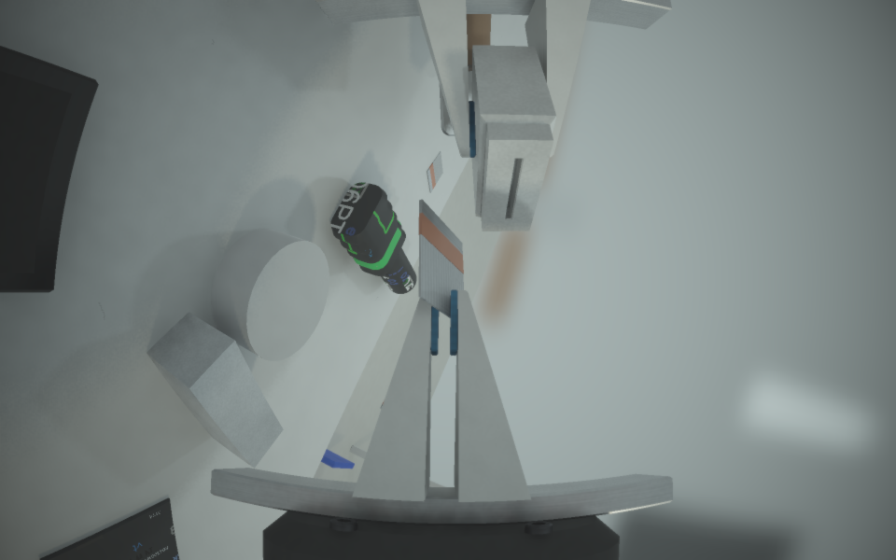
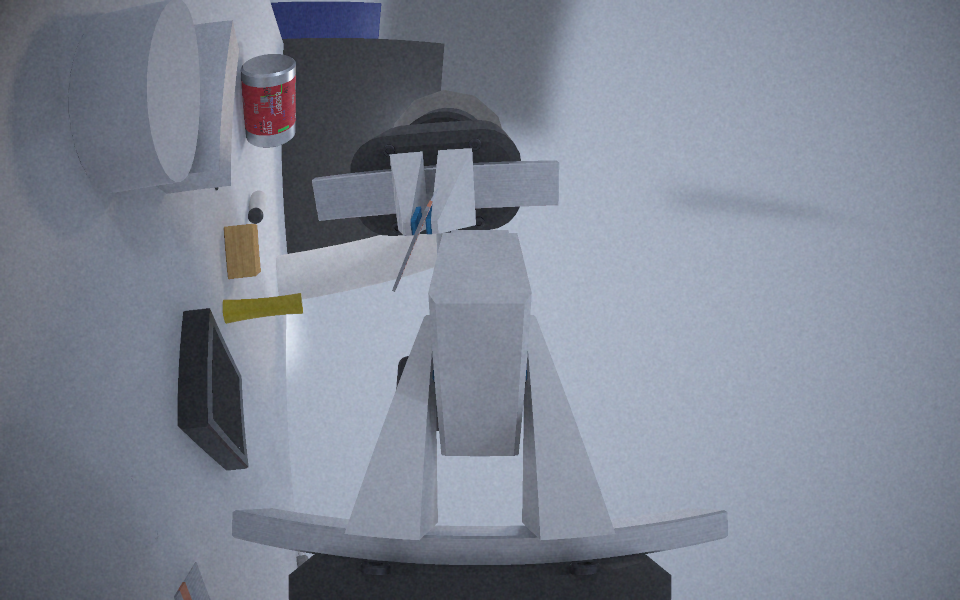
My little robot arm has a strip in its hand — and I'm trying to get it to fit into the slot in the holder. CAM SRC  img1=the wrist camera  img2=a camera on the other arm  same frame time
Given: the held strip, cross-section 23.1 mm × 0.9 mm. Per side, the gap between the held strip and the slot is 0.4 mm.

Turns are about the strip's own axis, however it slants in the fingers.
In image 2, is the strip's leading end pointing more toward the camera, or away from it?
toward
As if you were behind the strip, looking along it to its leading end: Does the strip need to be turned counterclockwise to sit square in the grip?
no
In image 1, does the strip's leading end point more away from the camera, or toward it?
away
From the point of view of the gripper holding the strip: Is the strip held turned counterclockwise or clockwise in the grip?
counterclockwise
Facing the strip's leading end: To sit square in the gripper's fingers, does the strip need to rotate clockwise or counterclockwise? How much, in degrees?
counterclockwise, 27°
